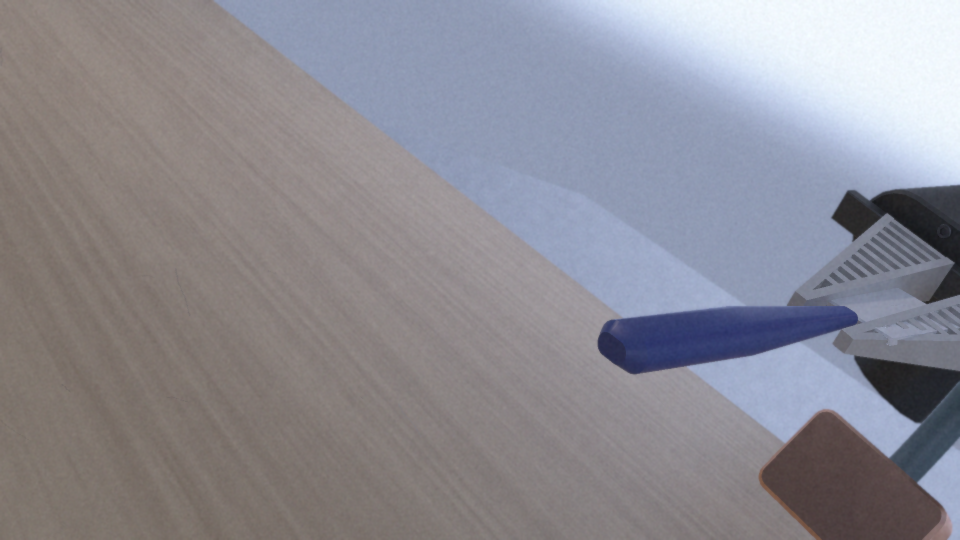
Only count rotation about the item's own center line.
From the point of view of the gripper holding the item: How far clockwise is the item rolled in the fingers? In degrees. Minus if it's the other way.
9
